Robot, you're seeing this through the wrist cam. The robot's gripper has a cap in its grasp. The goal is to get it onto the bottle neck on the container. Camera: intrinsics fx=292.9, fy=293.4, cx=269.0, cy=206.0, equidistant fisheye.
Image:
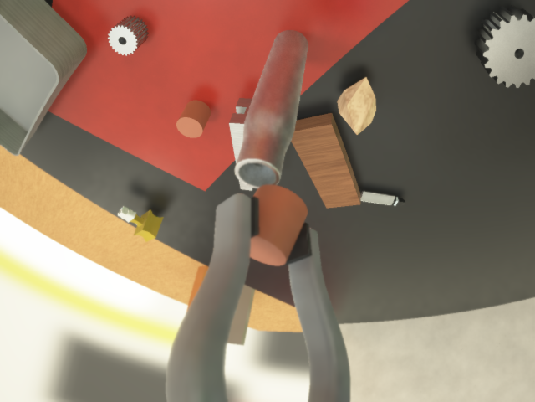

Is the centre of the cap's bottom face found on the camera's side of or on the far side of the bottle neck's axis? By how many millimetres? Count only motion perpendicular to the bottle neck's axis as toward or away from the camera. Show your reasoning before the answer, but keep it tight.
Leading end at (281, 203), bottle neck at (257, 175)
Gap along the axis ≈ 4.2 mm
Pushed straight on, it lands at (283, 194)
Its miss has a component of 13.4 px away from the camera
Scale that way ≈ 1.49 px/mm
Offset = 13.4 / 1.49 = 9.0 mm
So: 9.0 mm to the far side
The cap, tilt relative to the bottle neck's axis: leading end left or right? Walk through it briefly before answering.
Leading end at (281, 203)
20 mm back along its center line: (260, 244)
If it were straight, that would be at (273, 248)
The difference has a component of 13.6 px left
At about 2.73 px/mm, that's 13.6 / 2.73 = 5.0 mm
Its tail end leans asin(5.0 / 20) = 14° that way, so its leading end points right
So: right
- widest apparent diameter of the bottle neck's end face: 47 px
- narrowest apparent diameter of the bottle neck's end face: 28 px
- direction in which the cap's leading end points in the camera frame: [0.41, -0.77, 0.50]
